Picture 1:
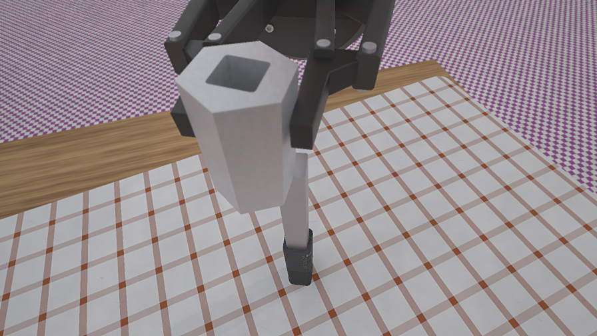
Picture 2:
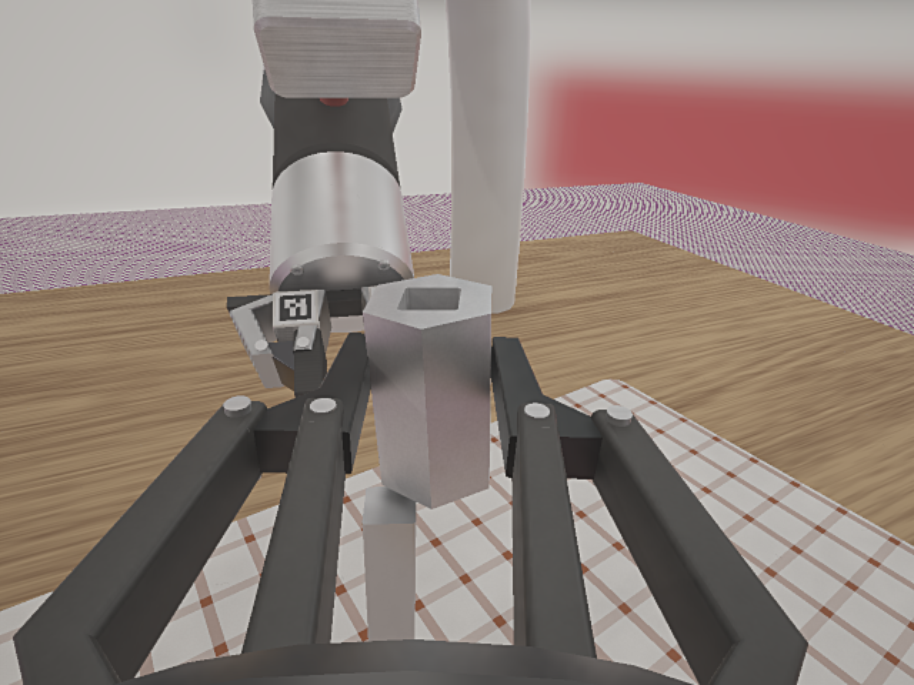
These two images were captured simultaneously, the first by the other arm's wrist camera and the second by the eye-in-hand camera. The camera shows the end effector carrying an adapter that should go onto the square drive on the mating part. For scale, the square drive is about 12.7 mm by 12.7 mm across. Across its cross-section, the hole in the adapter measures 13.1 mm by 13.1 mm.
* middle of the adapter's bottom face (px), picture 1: (255, 180)
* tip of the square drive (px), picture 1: (291, 163)
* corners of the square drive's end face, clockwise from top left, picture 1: (278, 151), (308, 153), (305, 177), (273, 175)
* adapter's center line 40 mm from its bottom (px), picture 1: (243, 97)
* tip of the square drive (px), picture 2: (390, 504)
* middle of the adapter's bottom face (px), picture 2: (438, 466)
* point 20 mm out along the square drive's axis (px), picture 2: (388, 438)
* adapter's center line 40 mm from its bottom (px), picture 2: (432, 330)
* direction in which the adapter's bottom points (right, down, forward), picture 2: [0.02, 0.89, 0.46]
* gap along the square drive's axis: 2.4 mm
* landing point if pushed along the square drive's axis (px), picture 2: (438, 474)
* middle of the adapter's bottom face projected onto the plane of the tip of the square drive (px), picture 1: (256, 183)

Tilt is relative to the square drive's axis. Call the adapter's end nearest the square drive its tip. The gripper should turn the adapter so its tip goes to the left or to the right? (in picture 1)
So the tip goes to the right.

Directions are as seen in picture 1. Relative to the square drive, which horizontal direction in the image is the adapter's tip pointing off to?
Left

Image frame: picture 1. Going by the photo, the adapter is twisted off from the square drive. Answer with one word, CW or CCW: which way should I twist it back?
CCW

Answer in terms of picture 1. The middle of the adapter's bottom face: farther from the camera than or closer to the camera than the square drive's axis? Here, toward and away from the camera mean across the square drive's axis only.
closer

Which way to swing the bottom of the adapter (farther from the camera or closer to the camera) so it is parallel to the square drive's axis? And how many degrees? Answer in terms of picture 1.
closer, 1°
